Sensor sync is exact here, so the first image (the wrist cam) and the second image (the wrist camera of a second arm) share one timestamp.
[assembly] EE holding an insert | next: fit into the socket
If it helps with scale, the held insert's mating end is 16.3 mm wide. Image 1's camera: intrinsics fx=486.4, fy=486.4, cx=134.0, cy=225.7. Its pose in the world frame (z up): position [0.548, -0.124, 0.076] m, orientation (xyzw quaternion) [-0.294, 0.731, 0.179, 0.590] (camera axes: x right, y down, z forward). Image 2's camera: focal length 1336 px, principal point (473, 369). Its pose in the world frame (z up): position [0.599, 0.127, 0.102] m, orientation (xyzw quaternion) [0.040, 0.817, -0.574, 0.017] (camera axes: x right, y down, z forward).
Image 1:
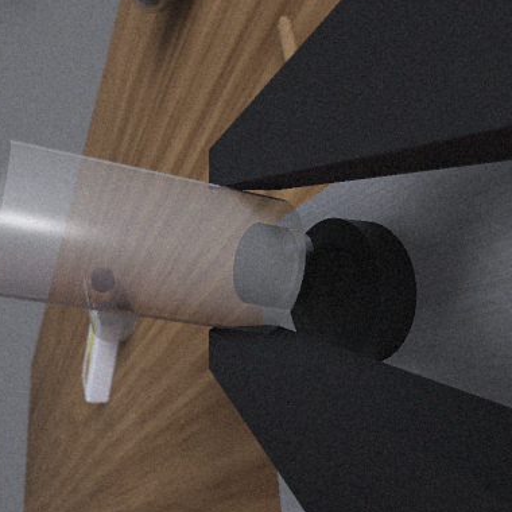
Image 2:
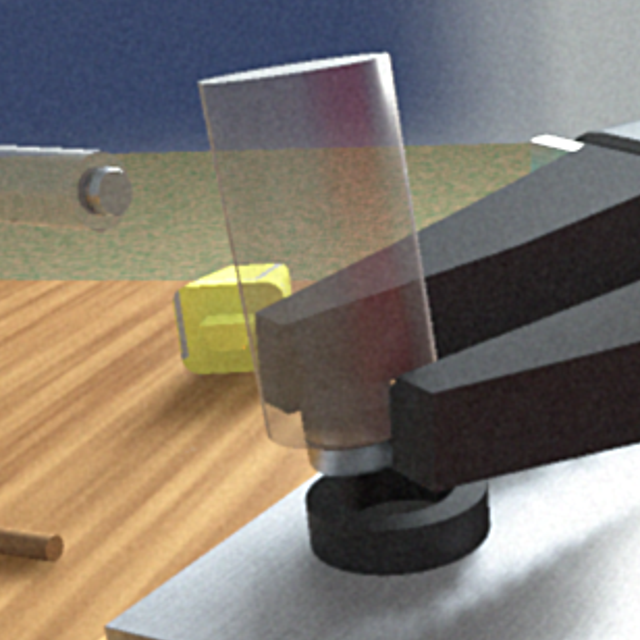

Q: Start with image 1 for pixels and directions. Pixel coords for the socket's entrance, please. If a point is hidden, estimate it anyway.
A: (327, 289)

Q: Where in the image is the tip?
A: (293, 270)

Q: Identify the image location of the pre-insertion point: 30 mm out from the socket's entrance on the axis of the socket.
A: (186, 280)

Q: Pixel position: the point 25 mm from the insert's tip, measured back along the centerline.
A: (179, 249)

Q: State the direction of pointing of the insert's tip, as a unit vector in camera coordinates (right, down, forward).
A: [0.96, 0.18, 0.23]

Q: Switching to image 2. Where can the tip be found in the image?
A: (362, 457)

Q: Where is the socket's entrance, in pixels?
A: (396, 488)

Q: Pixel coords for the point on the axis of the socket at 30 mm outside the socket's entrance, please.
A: (377, 304)

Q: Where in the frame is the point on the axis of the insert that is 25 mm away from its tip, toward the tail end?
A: (335, 301)

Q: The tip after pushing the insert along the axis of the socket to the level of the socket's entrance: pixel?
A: (366, 490)

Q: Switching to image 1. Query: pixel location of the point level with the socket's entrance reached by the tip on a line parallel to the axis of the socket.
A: (318, 271)

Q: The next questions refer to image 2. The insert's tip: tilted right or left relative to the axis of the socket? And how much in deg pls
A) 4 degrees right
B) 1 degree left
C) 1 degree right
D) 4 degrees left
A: A

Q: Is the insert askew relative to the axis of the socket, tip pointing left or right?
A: right

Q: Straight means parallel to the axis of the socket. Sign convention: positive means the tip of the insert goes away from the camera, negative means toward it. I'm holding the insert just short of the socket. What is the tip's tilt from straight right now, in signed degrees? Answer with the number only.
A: -4

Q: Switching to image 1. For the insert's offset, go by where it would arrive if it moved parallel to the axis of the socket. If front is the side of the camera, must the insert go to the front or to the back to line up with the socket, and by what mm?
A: To the front, 3.3 mm.

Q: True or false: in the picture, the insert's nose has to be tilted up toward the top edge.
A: True

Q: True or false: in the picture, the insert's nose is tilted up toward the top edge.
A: False
